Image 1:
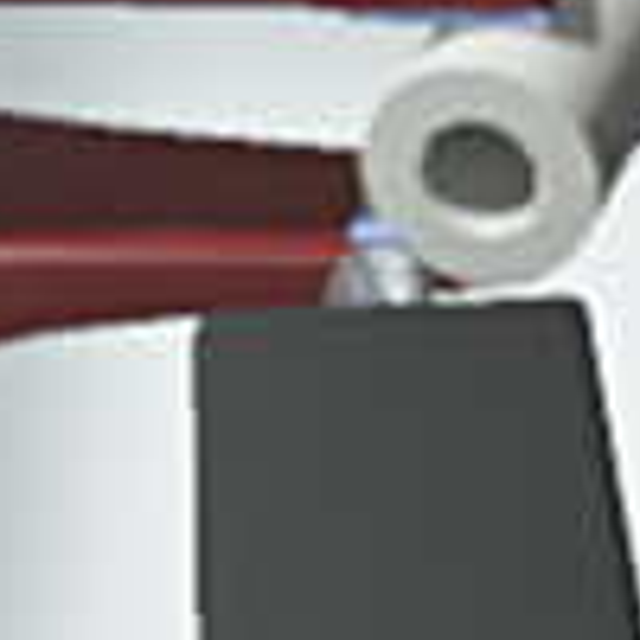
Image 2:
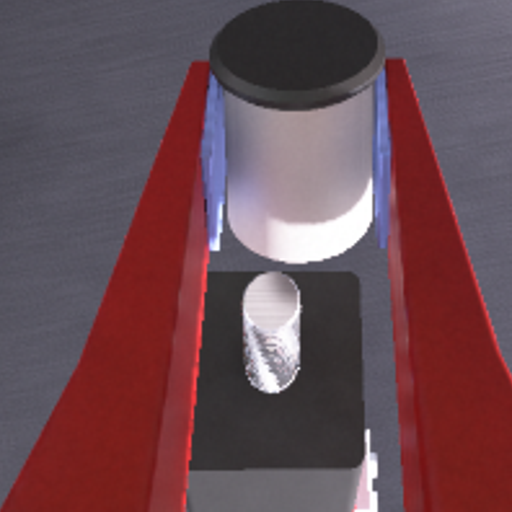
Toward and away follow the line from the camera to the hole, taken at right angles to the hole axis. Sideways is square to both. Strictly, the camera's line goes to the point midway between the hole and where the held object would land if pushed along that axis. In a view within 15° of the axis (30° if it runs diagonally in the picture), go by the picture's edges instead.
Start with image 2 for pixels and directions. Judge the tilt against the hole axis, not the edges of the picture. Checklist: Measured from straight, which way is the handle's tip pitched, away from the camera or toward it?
The tip is pitched 23° toward the camera.
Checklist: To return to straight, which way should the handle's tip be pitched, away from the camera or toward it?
The tip should be pitched 23° away from the camera.
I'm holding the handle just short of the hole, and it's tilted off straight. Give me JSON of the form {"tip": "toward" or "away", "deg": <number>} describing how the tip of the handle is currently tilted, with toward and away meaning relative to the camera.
{"tip": "toward", "deg": 23}
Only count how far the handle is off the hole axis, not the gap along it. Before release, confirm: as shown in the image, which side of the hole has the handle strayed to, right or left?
Left
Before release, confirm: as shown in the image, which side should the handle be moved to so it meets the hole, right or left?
Right
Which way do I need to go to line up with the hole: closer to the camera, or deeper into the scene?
Deeper into the scene.
